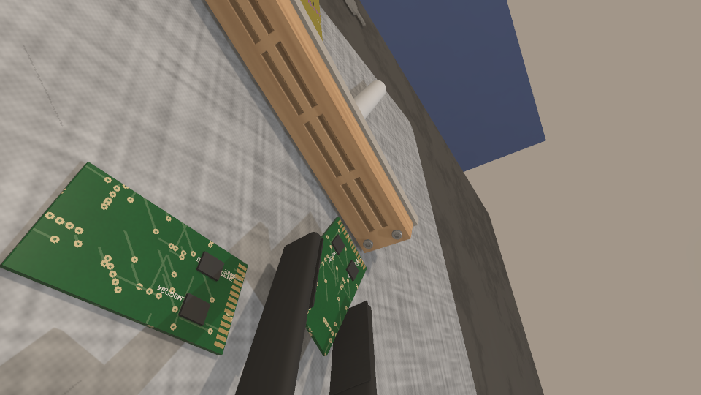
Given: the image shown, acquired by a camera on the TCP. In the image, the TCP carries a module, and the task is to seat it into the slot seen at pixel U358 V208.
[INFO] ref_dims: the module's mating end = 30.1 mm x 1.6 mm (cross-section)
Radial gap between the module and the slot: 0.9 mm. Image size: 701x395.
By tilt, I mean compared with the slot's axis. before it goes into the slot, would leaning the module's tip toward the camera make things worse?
no

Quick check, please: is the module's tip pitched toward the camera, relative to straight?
No

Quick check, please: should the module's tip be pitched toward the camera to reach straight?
Yes

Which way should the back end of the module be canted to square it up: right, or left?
It should be canted right.

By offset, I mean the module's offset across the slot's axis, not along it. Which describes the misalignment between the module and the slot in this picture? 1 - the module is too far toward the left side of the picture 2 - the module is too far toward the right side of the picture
2

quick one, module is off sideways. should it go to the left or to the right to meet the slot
to the left

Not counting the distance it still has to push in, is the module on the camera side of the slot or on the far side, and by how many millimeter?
On the far side, 3.7 mm.

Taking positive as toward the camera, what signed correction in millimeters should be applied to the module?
+3.7 mm

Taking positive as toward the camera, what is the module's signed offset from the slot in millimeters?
-3.7 mm
